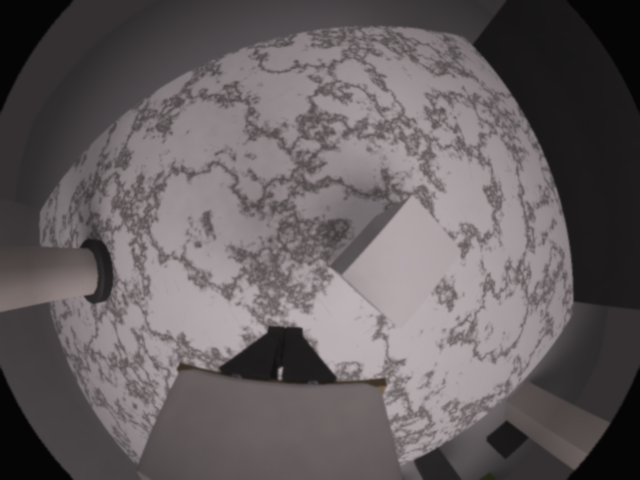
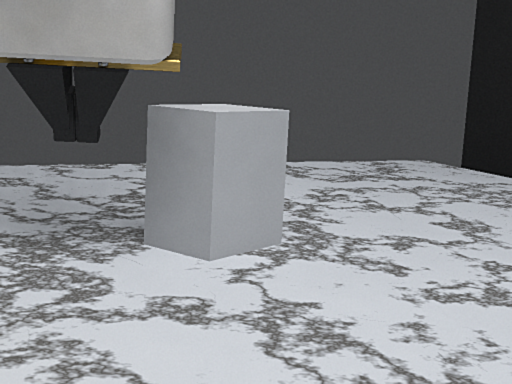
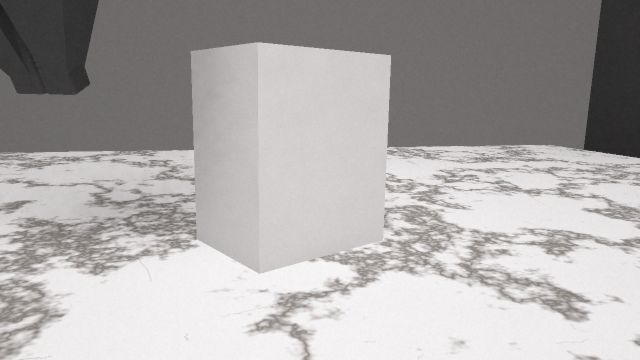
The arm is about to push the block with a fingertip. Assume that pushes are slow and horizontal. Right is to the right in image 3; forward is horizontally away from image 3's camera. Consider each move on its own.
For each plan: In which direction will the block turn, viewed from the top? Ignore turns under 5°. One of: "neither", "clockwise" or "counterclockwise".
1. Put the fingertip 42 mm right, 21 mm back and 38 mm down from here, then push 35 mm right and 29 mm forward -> counterclockwise
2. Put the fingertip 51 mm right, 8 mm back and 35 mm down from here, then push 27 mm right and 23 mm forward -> counterclockwise
